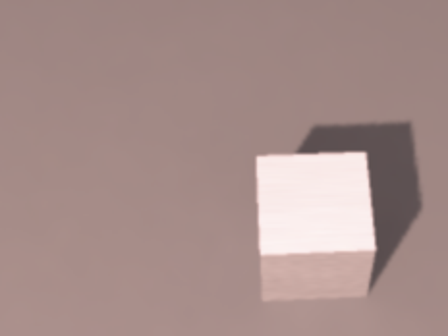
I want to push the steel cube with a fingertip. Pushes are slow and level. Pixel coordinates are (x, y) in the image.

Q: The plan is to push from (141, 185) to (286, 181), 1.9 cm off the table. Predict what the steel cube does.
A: It slides, and turns clockwise by about 30° (seen from above).

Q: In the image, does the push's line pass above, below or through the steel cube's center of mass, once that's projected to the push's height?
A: Above it

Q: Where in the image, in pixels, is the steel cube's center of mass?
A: (312, 228)
